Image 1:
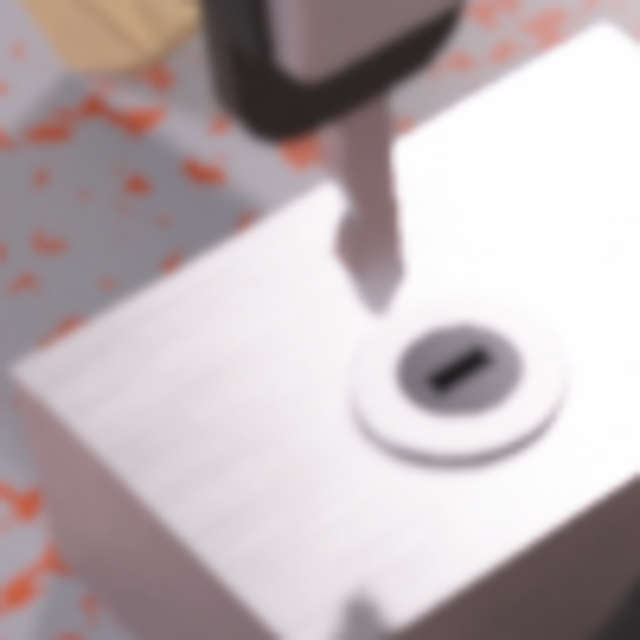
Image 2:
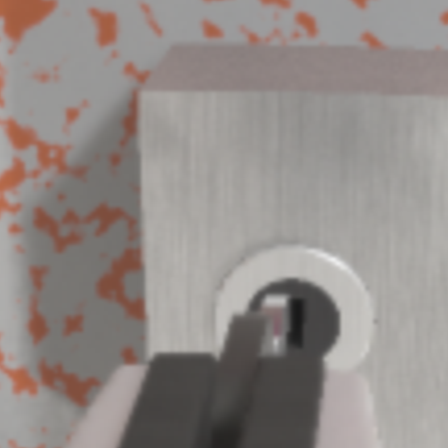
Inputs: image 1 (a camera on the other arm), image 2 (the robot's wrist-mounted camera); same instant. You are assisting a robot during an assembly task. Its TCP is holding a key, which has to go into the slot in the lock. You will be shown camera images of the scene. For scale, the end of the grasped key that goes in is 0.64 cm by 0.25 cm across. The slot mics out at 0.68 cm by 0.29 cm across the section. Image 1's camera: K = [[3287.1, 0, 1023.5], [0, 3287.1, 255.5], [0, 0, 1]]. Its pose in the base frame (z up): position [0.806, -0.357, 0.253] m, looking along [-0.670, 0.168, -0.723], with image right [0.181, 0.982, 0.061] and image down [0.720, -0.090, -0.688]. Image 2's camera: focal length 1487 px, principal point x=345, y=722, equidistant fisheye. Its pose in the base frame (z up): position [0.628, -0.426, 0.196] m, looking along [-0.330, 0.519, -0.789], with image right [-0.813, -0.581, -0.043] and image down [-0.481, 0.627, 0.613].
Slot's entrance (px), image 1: x=460, y=370
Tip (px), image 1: x=374, y=308
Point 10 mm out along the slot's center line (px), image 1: x=453, y=298
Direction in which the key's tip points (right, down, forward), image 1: [-0.06, 0.69, 0.72]
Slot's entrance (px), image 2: x=292, y=323
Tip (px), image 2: x=278, y=303
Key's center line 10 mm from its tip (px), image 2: x=270, y=336
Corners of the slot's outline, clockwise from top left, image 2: x=281, y=298, x=304, y=299, x=303, y=347, x=281, y=346
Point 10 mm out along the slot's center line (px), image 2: x=286, y=354
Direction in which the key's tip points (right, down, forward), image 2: [0.04, -0.61, 0.79]
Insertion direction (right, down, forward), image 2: [0.04, -0.61, 0.79]
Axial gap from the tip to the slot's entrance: 15.4 mm
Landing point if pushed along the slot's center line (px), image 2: x=288, y=258
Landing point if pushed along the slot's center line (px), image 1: x=388, y=421
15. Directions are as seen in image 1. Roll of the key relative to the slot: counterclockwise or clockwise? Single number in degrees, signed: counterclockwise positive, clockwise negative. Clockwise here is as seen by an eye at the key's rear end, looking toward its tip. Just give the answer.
0
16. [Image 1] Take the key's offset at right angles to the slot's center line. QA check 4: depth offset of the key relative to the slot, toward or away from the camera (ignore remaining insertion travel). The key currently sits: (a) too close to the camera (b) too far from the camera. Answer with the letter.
a
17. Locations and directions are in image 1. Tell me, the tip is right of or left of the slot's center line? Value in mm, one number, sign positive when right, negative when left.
-7.1
